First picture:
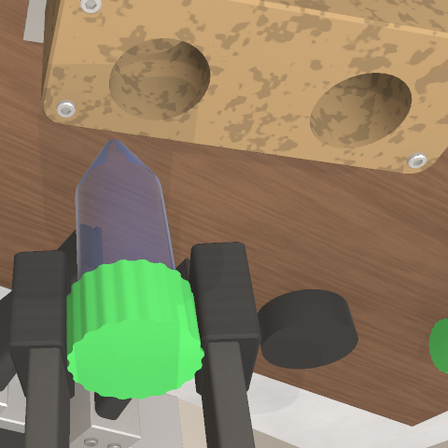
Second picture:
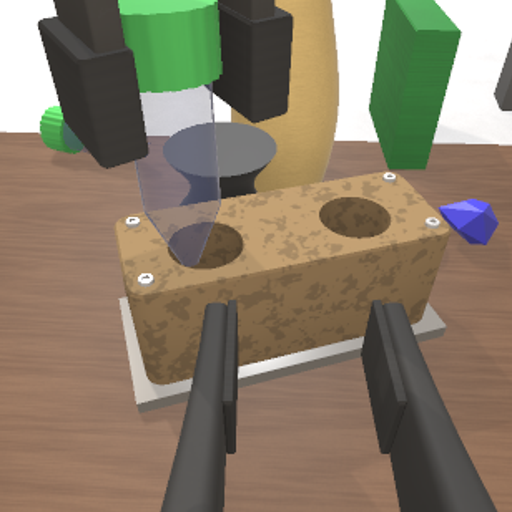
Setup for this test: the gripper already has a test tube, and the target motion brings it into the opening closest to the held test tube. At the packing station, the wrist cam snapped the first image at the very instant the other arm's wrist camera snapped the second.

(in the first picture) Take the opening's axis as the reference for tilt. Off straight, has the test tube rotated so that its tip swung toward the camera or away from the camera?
Away from the camera

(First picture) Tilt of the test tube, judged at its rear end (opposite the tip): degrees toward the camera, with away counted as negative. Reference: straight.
5°

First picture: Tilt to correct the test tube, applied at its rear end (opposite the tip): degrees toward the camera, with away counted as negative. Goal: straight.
-5°

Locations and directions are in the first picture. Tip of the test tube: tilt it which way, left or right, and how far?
2° to the right

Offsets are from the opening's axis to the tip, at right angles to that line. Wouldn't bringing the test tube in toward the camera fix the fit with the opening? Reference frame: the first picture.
Yes

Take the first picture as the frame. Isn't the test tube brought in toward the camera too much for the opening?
No

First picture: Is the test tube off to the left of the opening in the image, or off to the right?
It's off to the left.
